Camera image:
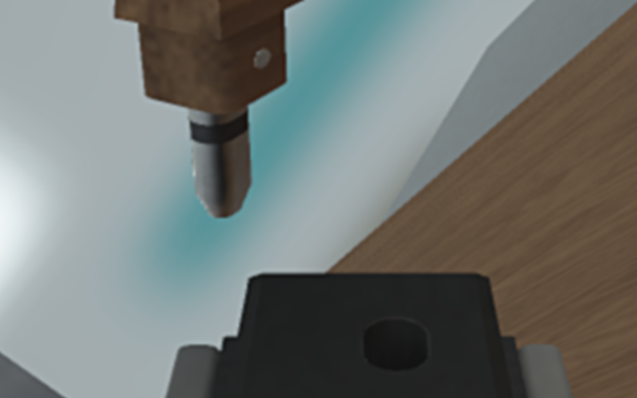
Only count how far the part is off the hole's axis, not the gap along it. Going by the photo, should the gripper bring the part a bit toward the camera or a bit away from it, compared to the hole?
A bit toward the camera, 26.8 mm.
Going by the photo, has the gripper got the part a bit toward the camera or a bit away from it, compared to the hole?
A bit away from the camera, 26.8 mm.
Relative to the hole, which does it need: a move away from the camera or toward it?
toward
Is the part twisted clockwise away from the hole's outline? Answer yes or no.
Yes
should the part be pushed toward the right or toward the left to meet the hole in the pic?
toward the right
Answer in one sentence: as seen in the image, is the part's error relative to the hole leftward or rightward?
Its error is leftward.
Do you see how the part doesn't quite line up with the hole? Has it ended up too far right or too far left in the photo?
It's ended up too far left.
